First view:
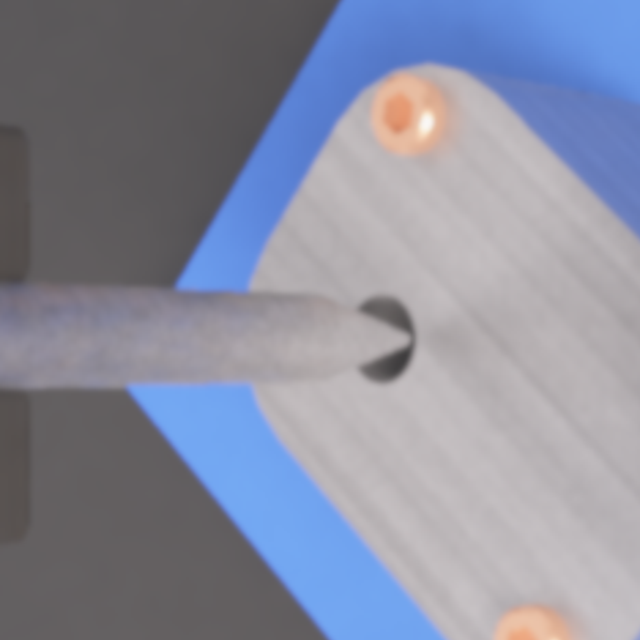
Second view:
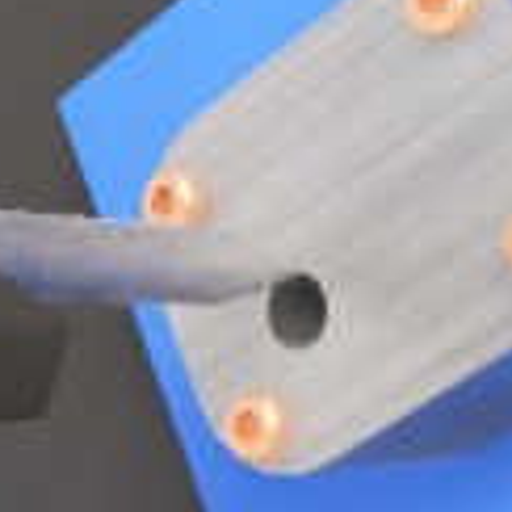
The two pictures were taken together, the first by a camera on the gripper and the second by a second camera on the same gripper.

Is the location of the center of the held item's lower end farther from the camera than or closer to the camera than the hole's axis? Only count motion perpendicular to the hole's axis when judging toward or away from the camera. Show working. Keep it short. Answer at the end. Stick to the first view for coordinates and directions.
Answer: The first view: tip at (405, 339), hole at (381, 339)
The second view: tip at (297, 270), hole at (297, 310)
Let g be the gap along the axis, d the offset away from the first view's camera, and s the offset downward in the first view
s ≈ 0.0 mm
In the first view it looks -1.6 mm out along the axis: 0.69 g + 0.73 d = -1.6
In the second view it looks -3.2 mm across the axis (down is positive): 0.92 d + 0.39 s = -3.2
Solving: g = 1.4 mm, d = -3.5 mm
So: closer
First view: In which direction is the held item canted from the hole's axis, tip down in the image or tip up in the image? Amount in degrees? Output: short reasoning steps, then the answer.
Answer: Tip at (405, 339)
30 mm back along its center line: (42, 335)
If it were straight, that would be at (37, 335)
The difference has a component of 0.3 px up in the image
At about 17.68 px/mm, that's 0.3 / 17.68 = 0.0 mm
Its back end leans asin(0.0 / 30) = 0° that way
So: 0 degrees
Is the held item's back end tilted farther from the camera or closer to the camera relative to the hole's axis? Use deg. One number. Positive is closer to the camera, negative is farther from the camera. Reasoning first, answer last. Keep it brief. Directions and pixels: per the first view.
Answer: Tip at (405, 339)
30 mm back along its center line: (42, 335)
If it were straight, that would be at (37, 335)
The difference has a component of 4.7 px closer to the camera
At about 11.76 px/mm, that's 4.7 / 11.76 = 0.4 mm
Its back end leans asin(0.4 / 30) = 1° that way, so its tip points farther from the camera
So: 1
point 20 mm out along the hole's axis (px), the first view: (155, 336)
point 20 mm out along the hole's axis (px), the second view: (97, 310)
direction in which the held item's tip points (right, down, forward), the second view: [0.49, 0.00, 0.87]
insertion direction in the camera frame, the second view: [0.50, -0.02, 0.87]
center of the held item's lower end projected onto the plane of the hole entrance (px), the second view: (309, 270)
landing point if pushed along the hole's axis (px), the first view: (418, 339)
